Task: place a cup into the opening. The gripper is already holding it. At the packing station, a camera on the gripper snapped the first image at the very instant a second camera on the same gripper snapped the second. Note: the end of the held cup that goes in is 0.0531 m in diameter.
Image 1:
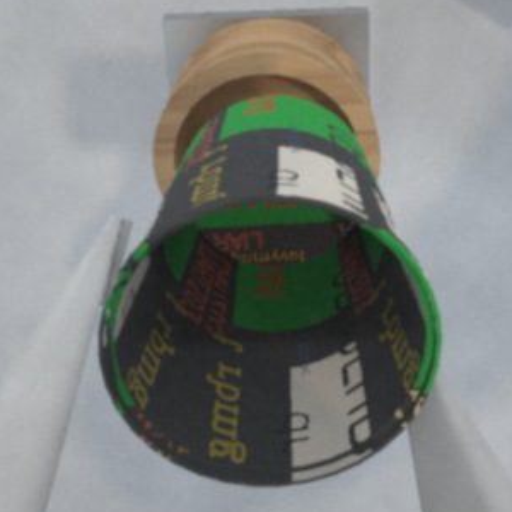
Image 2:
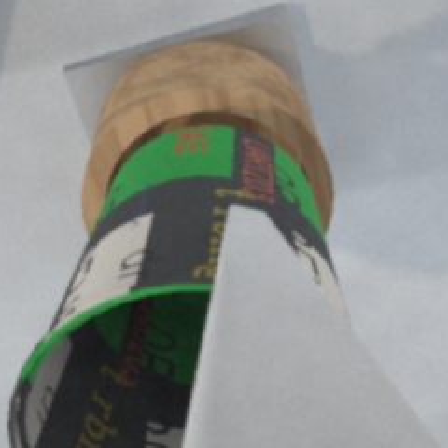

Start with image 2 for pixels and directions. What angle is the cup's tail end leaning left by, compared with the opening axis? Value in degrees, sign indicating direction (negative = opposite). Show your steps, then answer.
Leading end at (211, 221)
30 mm back along its center line: (207, 290)
If it were straight, that would be at (215, 290)
The difference has a component of 8.2 px left
At about 4.57 px/mm, that's 8.2 / 4.57 = 1.8 mm
Its tail end leans asin(1.8 / 30) = 3° that way, so its leading end points right
Answer: +3

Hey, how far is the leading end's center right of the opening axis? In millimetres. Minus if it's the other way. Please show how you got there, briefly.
Leading end at (211, 221), opening at (209, 206)
Gap along the axis ≈ 13.2 mm
Pushed straight in, it lands at (210, 196)
Its miss has a component of 1.4 px right
Scale that way ≈ 3.71 px/mm
Offset = 1.4 / 3.71 = 0.4 mm
Answer: +0.4

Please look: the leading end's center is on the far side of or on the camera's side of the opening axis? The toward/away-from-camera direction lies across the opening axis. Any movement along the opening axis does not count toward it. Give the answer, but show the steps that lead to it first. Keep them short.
Image 2: leading end at (211, 221), opening at (209, 206)
Image 1: leading end at (276, 184), opening at (267, 161)
Let g be the gap along the axis, d the offset away from image 2's camera, and s the offset to the right in image 2
s ≈ 0.4 mm
In image 2 it looks 3.8 mm out along the axis: 0.49 g + 0.87 d = 3.8
In image 1 it looks 3.0 mm across the axis (right is positive): -1.0 d - 0.08 s = 3.0
Solving: g = 13.1 mm, d = -3.0 mm
Answer: camera's side

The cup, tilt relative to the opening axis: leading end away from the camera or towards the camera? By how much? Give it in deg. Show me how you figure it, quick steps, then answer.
Leading end at (211, 221)
30 mm back along its center line: (207, 290)
If it were straight, that would be at (215, 290)
The difference has a component of 0.8 px towards the camera
At about 3.76 px/mm, that's 0.8 / 3.76 = 0.2 mm
Its tail end leans asin(0.2 / 30) = 0° that way
Answer: 0 degrees
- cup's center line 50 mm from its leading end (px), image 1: (273, 282)
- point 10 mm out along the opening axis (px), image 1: (266, 176)
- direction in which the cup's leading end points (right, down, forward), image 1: [-0.05, -0.29, 0.96]
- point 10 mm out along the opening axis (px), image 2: (210, 225)
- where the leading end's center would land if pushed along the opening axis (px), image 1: (277, 163)
